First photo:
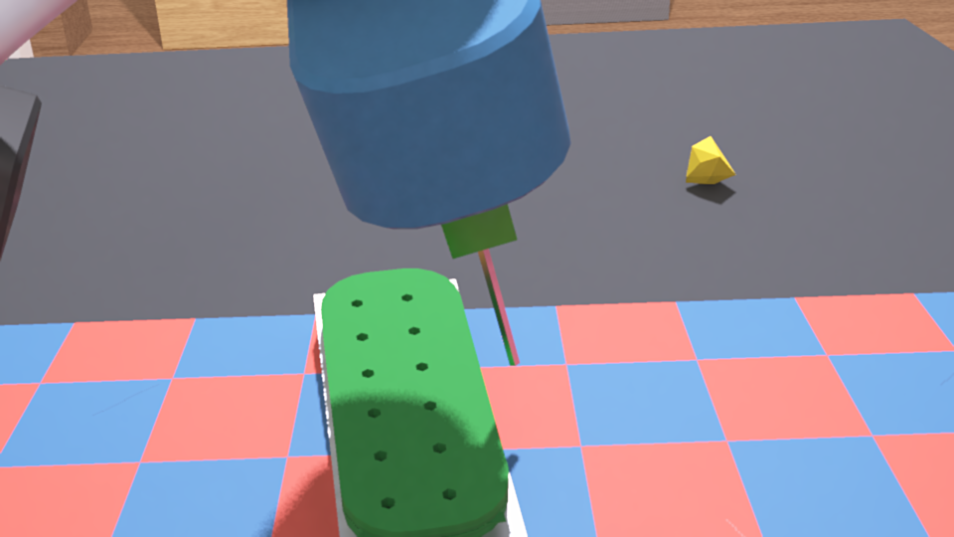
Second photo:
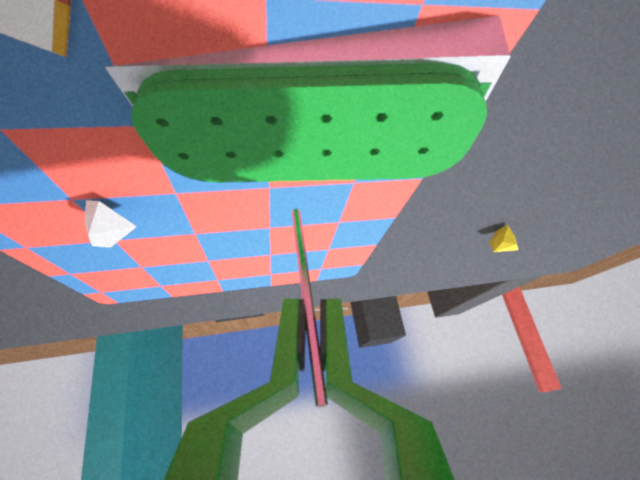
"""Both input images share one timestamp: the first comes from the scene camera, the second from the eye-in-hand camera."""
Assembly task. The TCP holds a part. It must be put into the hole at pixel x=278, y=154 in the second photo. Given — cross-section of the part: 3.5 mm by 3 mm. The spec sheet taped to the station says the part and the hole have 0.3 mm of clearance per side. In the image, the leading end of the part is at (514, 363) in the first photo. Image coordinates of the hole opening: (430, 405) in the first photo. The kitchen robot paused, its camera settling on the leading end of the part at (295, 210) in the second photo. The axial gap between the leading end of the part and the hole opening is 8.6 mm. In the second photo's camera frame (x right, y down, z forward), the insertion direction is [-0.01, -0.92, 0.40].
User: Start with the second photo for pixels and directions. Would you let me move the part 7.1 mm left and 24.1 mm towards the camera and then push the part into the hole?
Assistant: No. Tilt the part's back end 6° left and 14° away from the camera, pivoting on its tip. Then make that move, and slide it straight in.
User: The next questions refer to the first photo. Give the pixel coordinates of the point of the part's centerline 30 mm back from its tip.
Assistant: (490, 275)
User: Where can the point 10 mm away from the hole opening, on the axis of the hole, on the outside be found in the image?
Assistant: (429, 379)
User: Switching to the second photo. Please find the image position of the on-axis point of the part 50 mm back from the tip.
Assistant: (311, 329)
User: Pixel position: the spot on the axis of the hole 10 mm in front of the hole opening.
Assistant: (277, 178)
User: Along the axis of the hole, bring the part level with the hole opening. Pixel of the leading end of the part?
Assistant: (296, 192)
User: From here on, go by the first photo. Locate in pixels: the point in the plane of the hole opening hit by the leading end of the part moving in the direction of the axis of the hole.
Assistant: (513, 385)
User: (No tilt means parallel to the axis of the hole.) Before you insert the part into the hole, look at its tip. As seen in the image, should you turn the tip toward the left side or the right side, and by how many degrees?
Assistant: The left side, 14 degrees
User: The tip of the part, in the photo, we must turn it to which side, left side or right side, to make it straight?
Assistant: left
